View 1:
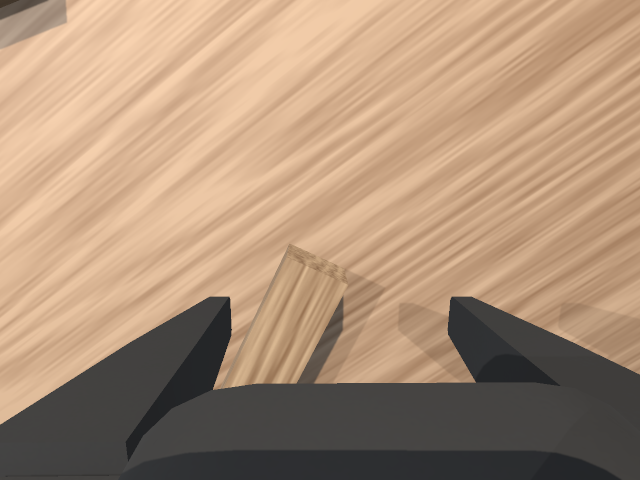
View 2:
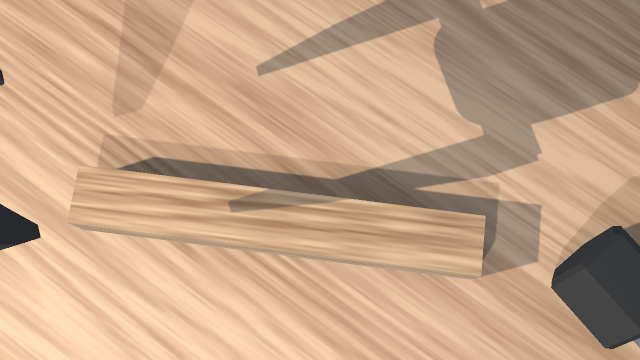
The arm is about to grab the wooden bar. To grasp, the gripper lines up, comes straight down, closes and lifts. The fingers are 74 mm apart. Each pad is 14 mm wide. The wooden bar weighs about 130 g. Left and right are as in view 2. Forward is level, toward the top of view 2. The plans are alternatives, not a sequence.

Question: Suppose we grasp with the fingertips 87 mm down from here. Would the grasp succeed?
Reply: No

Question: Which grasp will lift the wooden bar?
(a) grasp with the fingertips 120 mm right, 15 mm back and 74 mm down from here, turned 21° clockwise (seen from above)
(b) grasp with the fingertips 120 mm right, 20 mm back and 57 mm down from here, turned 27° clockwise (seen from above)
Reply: (a)

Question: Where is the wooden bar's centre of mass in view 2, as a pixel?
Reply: [277, 223]
